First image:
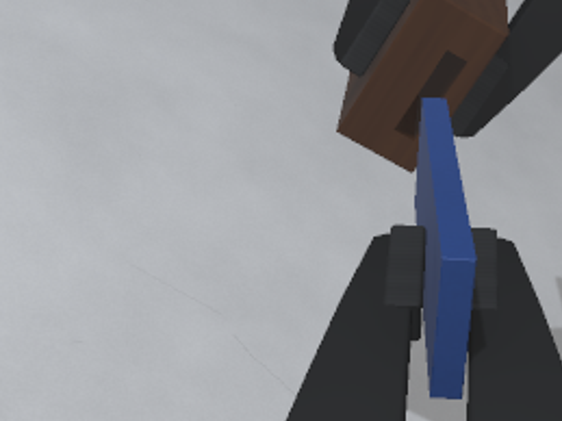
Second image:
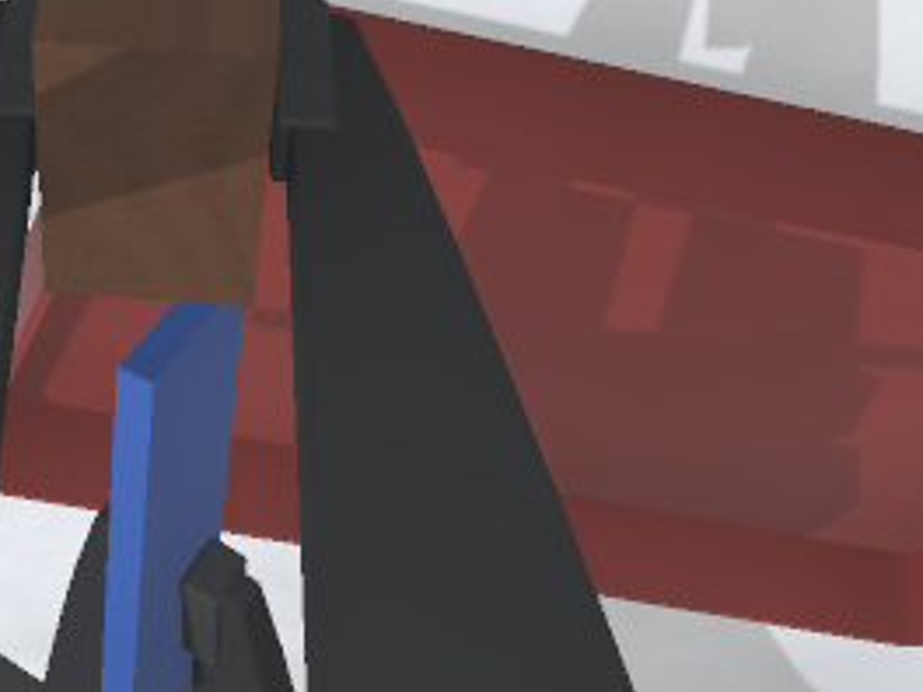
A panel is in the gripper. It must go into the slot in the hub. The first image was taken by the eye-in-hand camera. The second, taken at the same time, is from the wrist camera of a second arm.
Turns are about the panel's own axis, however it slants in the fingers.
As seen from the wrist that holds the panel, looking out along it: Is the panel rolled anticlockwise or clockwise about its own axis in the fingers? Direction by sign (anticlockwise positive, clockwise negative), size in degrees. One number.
-2.5
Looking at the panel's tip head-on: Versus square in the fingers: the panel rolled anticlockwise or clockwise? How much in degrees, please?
2.5° anticlockwise
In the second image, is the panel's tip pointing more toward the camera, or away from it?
Toward
